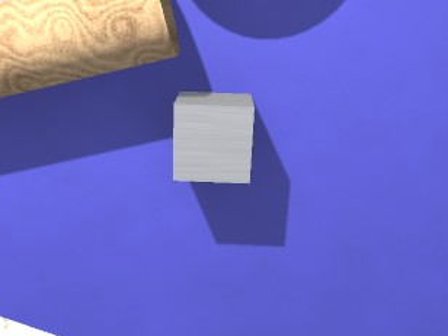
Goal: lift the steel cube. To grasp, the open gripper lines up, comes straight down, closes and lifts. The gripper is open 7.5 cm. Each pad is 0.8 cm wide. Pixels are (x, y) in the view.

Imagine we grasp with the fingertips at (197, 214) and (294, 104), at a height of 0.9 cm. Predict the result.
It slips out as the fingers close.
